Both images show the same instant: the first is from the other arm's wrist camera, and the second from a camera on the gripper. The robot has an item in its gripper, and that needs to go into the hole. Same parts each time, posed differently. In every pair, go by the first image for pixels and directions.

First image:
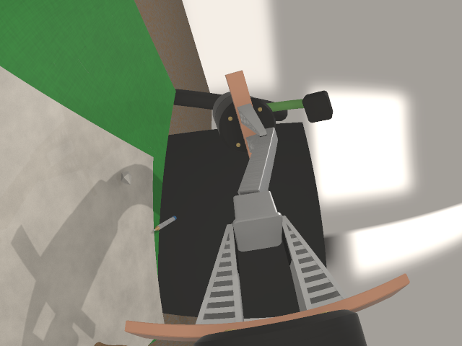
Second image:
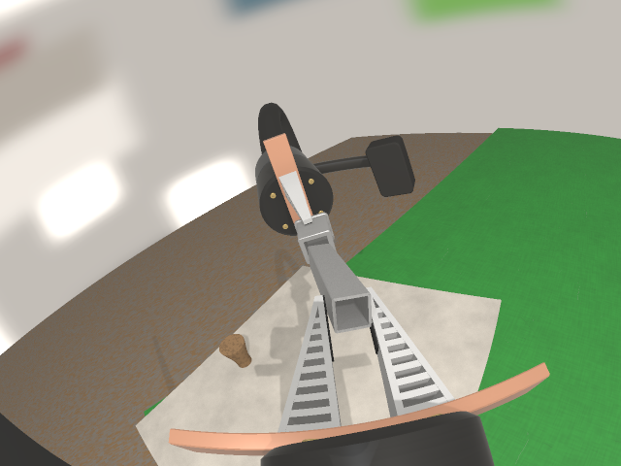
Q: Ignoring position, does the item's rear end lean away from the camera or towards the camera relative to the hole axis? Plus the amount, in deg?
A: towards, 6°
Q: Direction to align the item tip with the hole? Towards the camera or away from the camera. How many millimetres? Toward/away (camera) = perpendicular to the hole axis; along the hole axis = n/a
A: away, 0.2 mm
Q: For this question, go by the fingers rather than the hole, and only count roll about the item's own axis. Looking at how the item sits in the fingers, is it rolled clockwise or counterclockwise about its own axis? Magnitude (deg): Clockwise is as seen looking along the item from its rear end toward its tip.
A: clockwise, 3°
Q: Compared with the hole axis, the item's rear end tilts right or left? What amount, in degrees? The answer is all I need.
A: right, 21°
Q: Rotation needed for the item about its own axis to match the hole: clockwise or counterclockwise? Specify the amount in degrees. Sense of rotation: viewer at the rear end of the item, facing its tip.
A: counterclockwise, 12°
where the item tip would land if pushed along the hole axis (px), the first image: (253, 207)
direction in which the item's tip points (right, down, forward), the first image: [-0.28, 0.63, -0.72]

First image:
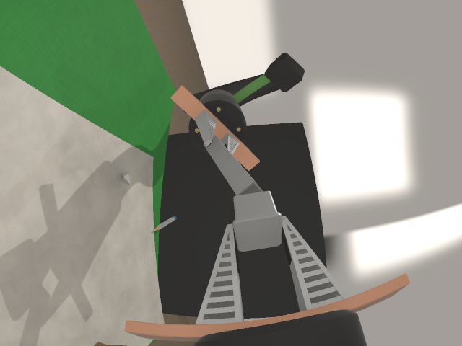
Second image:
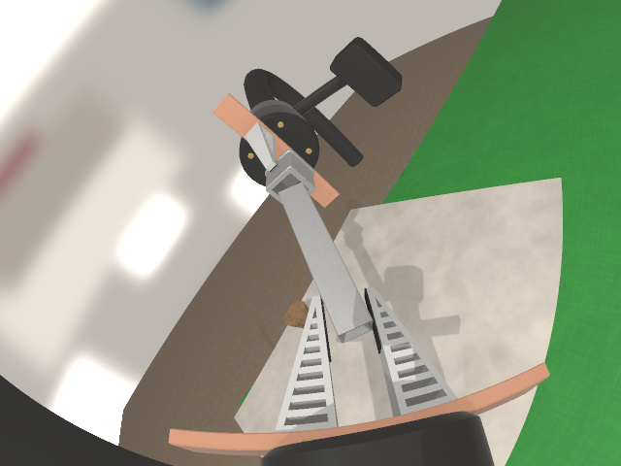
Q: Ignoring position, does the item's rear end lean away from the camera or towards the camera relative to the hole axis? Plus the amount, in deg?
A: towards, 6°
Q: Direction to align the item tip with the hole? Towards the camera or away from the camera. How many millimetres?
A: away, 2.5 mm
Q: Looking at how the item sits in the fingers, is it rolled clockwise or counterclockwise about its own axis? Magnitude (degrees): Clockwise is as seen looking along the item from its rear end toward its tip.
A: counterclockwise, 6°
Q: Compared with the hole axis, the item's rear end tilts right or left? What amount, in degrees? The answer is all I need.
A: left, 17°
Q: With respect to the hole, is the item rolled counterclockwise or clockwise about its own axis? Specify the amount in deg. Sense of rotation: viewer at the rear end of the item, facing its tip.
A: clockwise, 27°
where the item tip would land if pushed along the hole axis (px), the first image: (253, 204)
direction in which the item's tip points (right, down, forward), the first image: [0.36, 0.50, -0.79]
